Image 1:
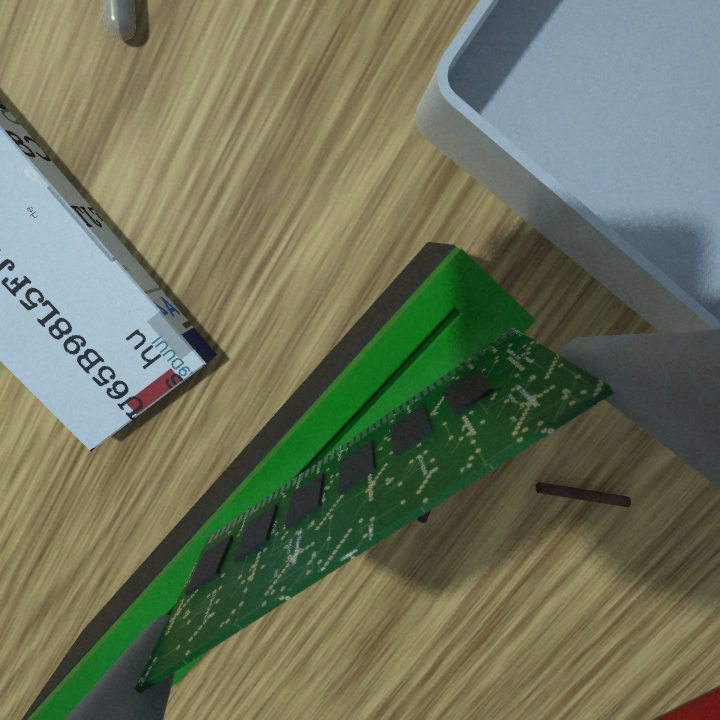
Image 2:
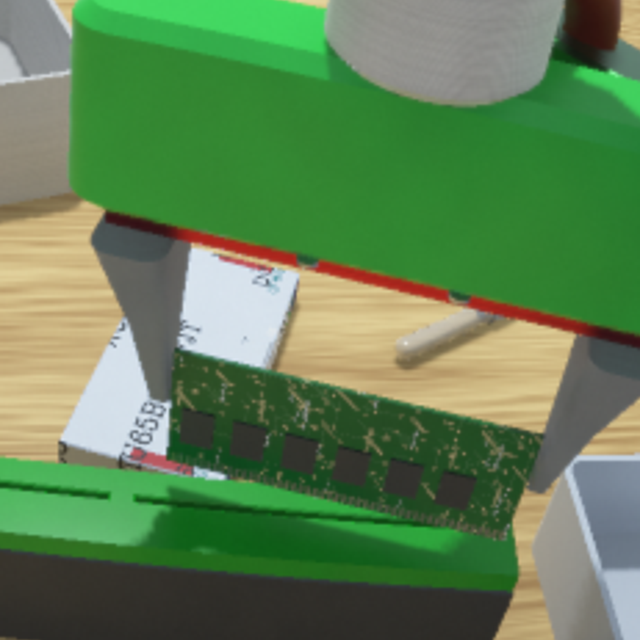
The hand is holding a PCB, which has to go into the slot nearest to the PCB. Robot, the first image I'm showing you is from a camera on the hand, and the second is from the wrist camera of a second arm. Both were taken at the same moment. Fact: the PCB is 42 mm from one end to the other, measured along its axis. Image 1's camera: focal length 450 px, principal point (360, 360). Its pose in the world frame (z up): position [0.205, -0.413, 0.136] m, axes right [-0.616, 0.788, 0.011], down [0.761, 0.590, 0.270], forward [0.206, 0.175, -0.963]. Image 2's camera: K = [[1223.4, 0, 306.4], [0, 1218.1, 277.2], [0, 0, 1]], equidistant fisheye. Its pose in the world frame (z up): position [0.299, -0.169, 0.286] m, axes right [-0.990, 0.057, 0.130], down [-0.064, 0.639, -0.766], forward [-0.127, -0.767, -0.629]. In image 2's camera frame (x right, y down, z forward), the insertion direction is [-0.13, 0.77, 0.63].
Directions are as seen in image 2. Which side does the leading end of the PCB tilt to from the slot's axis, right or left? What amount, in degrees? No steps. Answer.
0 degrees
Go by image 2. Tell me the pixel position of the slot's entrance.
(307, 514)
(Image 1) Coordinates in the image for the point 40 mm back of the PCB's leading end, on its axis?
(350, 548)
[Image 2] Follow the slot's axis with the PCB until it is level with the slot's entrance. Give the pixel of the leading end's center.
(330, 518)
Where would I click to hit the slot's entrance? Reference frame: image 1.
(334, 442)
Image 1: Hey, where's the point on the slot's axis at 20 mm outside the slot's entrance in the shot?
(330, 481)
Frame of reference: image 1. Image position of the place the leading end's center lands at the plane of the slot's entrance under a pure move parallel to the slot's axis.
(352, 428)
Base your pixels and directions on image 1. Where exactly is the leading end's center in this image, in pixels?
(352, 441)
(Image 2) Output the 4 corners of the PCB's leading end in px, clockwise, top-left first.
(176, 458), (496, 535), (495, 539), (174, 462)
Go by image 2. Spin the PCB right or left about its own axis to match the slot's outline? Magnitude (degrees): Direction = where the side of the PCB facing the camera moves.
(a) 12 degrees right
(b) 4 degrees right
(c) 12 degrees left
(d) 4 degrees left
a
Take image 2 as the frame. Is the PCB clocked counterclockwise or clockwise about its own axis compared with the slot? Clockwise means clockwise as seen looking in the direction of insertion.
clockwise
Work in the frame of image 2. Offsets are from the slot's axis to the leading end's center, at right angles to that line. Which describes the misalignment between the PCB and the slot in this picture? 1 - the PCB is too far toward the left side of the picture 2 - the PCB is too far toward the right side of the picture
2
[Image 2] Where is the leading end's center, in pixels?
(334, 500)
